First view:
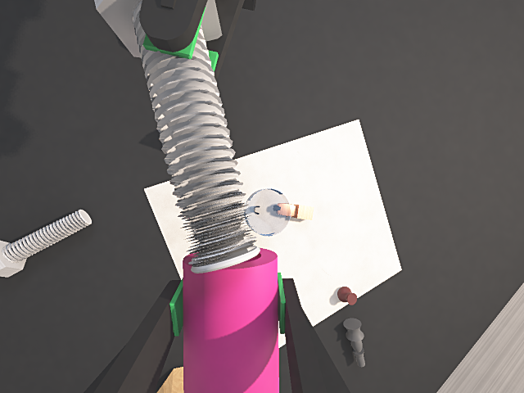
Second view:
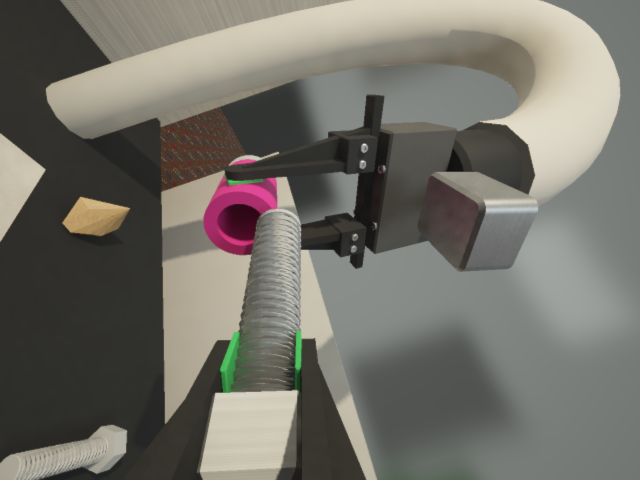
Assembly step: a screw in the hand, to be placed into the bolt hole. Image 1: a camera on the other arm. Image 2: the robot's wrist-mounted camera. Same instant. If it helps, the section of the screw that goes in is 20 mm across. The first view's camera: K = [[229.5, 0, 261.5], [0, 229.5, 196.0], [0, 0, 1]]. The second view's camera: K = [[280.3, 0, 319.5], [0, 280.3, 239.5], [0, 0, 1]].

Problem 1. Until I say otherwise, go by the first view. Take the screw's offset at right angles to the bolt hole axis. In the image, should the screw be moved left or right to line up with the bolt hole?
Right

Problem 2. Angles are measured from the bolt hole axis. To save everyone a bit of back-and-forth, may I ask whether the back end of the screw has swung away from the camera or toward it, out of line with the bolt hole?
Away

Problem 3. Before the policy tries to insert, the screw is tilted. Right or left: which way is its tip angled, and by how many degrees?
Right, 14 degrees

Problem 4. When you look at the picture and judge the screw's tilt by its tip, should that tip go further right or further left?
The tip should go further left.

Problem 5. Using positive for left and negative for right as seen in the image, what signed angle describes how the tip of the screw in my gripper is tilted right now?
-14°

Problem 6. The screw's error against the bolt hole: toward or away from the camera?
Toward
